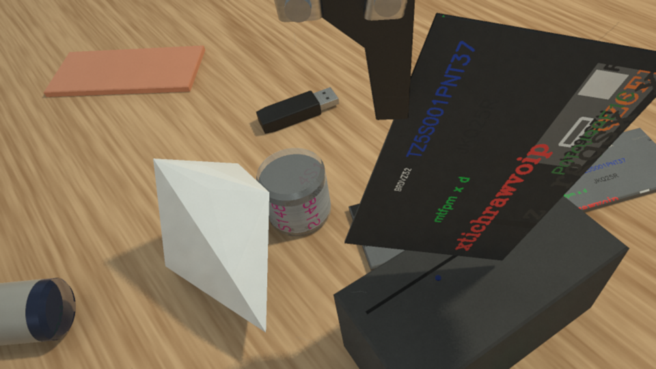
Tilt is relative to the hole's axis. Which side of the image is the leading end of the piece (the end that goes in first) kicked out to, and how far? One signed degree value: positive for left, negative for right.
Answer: 16.4°

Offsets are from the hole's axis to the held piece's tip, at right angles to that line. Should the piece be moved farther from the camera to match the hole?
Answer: No

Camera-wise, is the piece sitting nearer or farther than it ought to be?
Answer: farther

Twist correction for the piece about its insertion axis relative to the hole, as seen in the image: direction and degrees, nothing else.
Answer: counterclockwise 32.9°

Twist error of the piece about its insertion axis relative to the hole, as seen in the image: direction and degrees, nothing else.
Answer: clockwise 32.9°

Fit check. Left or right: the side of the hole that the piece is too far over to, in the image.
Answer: Left

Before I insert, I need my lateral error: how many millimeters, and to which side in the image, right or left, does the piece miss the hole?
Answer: 2.8 mm, left
